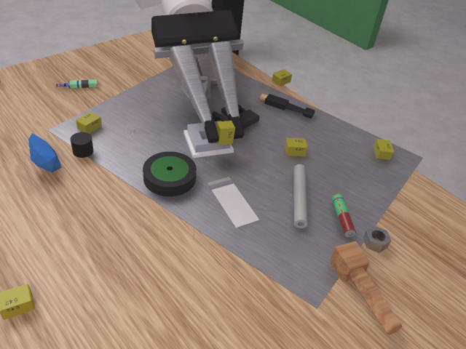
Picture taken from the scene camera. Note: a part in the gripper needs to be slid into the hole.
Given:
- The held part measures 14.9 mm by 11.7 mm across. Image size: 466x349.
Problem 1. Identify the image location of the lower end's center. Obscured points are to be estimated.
(223, 141)
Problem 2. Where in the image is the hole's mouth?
(208, 134)
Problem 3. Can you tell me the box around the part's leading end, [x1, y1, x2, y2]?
[215, 137, 231, 144]
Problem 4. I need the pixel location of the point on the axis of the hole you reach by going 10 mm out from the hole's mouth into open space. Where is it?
(209, 126)
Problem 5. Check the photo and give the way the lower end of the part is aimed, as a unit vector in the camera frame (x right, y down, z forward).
[-0.14, 0.73, 0.67]
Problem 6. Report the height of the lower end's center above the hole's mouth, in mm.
3 mm
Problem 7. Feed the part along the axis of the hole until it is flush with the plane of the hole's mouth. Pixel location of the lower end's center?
(223, 143)
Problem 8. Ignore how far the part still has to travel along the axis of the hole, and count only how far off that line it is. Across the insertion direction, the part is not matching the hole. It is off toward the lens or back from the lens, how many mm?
Toward the lens, 14 mm.
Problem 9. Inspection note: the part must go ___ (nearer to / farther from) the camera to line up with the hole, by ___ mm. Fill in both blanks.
Farther from, 14 mm
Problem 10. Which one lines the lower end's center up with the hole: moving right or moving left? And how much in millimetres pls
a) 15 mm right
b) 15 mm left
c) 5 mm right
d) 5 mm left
b
